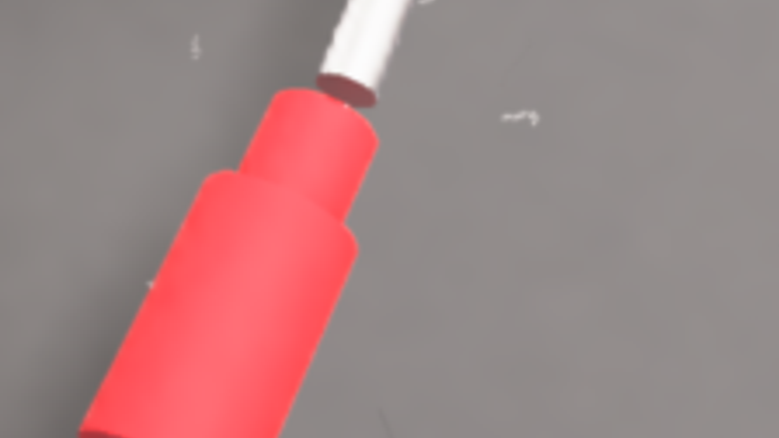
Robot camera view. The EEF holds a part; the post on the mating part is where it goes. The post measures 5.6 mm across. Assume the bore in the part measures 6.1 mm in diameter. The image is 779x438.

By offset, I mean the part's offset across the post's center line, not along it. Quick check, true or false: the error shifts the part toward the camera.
False

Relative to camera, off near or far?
Far

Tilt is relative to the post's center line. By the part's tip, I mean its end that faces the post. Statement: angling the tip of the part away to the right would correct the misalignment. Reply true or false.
false

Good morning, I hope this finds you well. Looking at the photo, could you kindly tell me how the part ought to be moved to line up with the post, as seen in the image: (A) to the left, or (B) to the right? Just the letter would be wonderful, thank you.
B

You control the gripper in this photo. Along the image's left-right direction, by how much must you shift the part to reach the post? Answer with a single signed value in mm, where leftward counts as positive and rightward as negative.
-0.6 mm

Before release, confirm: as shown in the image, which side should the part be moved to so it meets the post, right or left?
Right
